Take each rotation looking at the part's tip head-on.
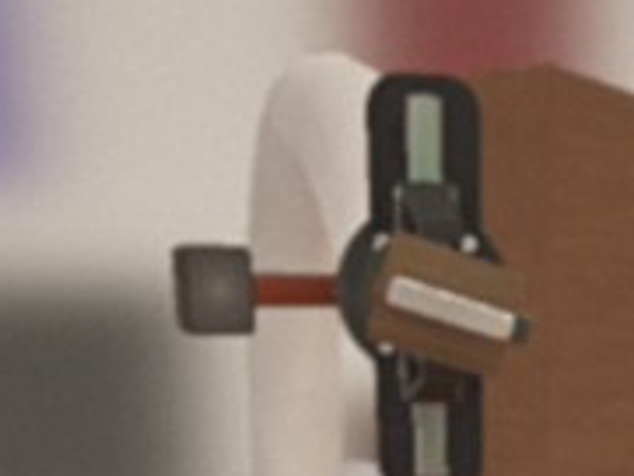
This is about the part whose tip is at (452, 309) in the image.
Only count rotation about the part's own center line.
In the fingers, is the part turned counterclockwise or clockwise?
clockwise
